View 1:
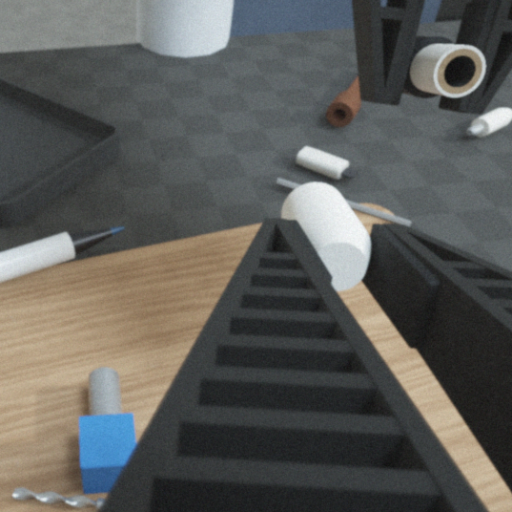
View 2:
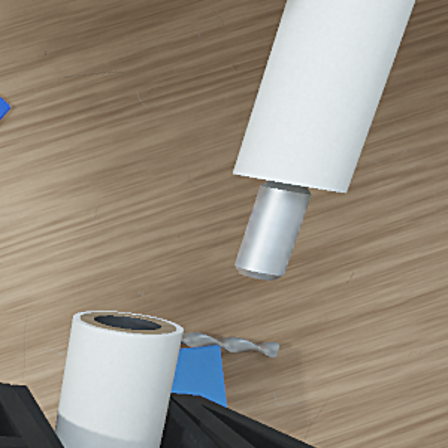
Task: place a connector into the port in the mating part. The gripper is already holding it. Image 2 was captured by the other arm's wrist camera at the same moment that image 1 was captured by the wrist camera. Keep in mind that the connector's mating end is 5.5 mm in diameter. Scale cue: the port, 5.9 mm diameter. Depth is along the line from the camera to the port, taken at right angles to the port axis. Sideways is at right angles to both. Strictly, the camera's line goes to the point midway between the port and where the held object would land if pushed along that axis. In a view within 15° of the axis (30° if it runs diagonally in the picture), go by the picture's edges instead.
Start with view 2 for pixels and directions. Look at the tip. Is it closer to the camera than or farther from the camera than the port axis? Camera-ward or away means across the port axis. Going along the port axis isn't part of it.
farther
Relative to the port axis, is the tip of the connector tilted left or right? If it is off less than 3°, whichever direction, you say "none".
left
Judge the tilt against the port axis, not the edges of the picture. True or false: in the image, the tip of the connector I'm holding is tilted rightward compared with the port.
False
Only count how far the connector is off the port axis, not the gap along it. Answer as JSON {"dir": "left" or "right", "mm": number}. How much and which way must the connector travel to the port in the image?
{"dir": "left", "mm": 11.2}
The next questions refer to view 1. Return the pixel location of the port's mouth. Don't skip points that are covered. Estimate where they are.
(459,71)
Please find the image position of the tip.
(306,198)
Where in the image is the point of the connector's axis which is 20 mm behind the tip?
(319,226)
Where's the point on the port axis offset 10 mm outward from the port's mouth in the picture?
(485,75)
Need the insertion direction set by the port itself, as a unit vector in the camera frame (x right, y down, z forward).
[0.05, -0.38, 0.92]
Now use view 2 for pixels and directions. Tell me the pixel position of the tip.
(256,276)
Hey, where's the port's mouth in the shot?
(127,322)
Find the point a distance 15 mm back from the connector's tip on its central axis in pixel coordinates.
(300,147)
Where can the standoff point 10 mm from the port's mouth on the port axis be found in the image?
(147,211)
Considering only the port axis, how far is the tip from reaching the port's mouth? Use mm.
0.4 mm
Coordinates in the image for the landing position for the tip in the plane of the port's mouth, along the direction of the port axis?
(256,279)
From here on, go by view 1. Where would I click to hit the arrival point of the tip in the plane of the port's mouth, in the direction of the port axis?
(306,198)
